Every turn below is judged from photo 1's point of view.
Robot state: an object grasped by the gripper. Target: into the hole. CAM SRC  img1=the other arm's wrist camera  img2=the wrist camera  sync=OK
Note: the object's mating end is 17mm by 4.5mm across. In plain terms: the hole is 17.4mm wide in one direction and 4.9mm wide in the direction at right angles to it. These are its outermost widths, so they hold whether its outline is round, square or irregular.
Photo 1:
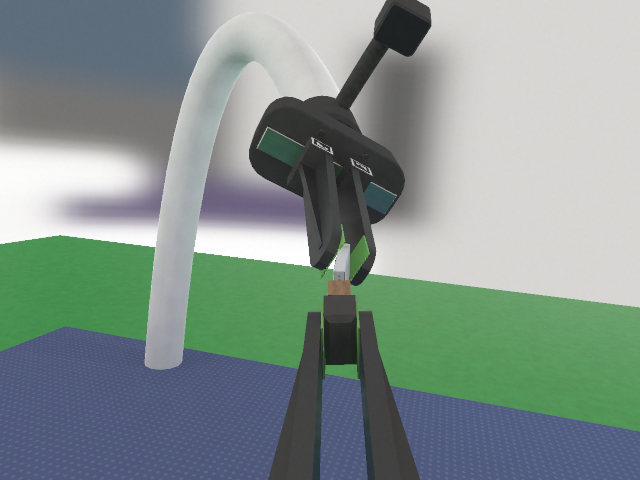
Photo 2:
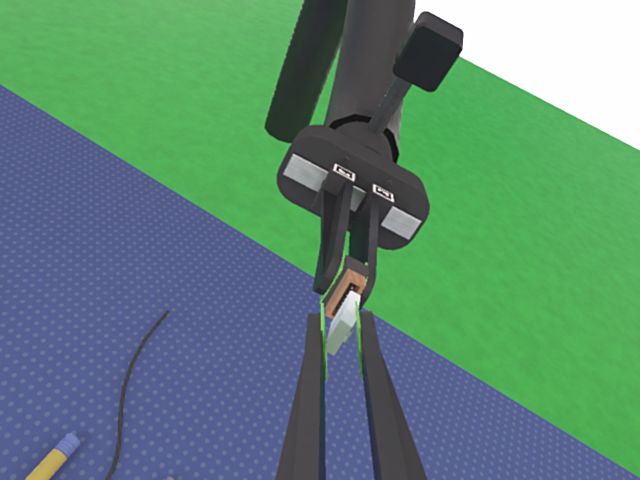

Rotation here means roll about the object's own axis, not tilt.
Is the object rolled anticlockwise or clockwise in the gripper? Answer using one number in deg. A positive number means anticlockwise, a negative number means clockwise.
32
